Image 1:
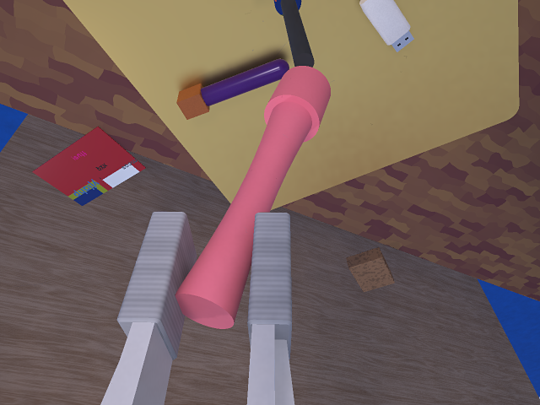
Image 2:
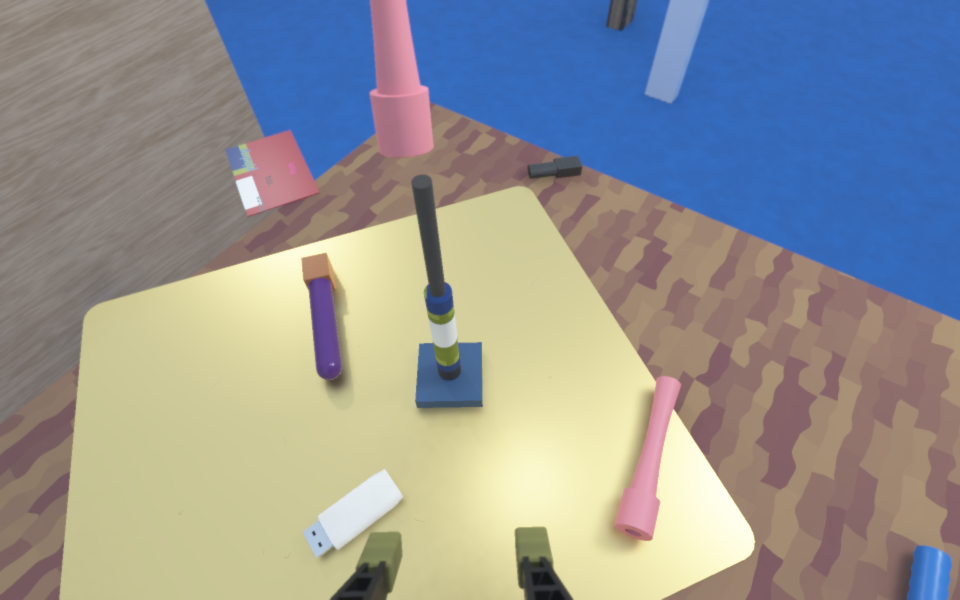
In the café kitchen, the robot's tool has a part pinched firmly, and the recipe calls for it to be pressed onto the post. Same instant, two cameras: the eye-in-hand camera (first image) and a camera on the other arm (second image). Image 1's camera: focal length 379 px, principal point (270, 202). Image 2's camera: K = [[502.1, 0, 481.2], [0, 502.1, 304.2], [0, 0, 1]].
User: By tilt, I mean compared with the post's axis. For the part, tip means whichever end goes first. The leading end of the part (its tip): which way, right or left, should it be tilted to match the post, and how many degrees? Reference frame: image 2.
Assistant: Right, 2°
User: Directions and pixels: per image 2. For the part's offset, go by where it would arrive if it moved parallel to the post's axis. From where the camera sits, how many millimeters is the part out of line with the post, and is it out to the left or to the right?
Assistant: 3.3 mm, to the left
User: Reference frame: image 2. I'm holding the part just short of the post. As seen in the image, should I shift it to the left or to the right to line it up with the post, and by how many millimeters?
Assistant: To the right, 3.3 mm
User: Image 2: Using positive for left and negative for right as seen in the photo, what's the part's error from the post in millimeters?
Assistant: +3.3 mm
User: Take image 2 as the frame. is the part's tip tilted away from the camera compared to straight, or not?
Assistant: no
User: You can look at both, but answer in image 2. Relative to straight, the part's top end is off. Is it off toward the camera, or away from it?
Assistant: away
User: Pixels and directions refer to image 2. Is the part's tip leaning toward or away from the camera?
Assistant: It's leaning toward the camera.
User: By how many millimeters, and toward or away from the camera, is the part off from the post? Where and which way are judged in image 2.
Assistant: 1.9 mm away from the camera.
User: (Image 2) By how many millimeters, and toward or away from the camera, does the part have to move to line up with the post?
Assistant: 1.9 mm toward the camera.
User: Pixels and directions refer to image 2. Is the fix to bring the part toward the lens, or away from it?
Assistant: Toward the lens, 1.9 mm.
